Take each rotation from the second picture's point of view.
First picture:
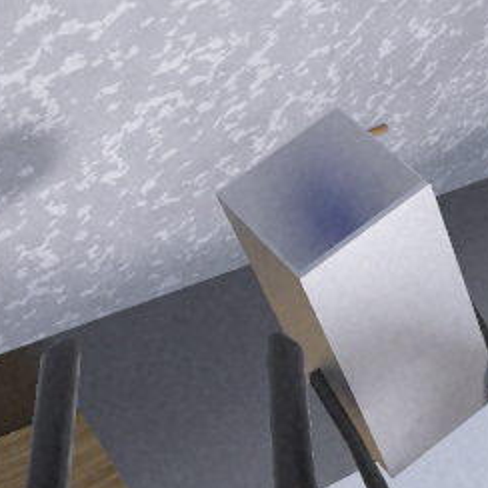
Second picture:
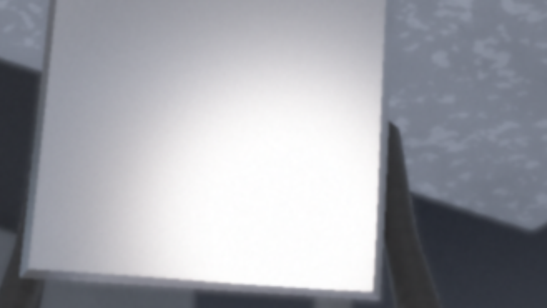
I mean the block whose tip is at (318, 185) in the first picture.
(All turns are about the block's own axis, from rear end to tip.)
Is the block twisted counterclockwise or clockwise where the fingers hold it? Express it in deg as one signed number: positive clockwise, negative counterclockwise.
5
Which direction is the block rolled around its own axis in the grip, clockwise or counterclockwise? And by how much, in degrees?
Clockwise, 5°
